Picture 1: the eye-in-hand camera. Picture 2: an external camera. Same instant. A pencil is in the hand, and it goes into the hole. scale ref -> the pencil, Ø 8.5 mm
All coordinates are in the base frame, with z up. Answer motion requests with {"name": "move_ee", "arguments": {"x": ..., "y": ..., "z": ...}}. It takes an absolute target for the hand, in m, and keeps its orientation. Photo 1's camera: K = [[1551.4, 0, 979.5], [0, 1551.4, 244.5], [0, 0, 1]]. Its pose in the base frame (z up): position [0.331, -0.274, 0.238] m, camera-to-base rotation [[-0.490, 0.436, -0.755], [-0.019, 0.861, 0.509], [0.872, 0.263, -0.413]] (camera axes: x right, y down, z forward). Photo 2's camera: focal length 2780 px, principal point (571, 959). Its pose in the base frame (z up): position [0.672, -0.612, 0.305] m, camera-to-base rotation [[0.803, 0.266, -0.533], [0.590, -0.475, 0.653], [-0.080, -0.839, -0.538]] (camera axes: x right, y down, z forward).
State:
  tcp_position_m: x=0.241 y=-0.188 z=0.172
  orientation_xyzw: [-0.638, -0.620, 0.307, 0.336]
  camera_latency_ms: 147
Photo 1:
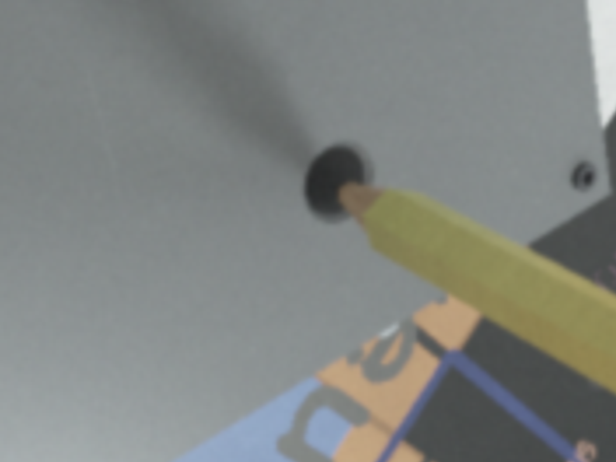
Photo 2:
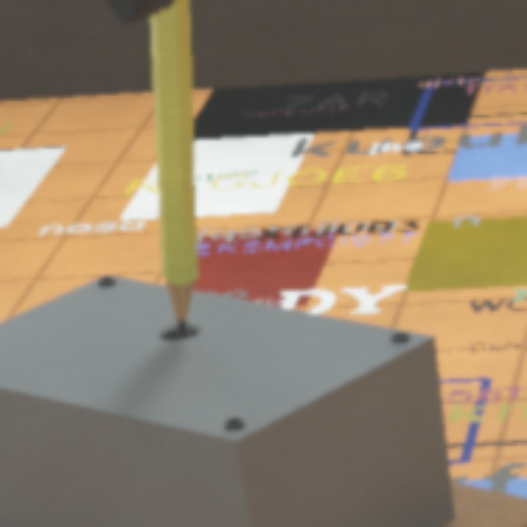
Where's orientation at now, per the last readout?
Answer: [-0.638, -0.620, 0.307, 0.336]
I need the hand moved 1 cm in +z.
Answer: {"name": "move_ee", "arguments": {"x": 0.241, "y": -0.188, "z": 0.182}}
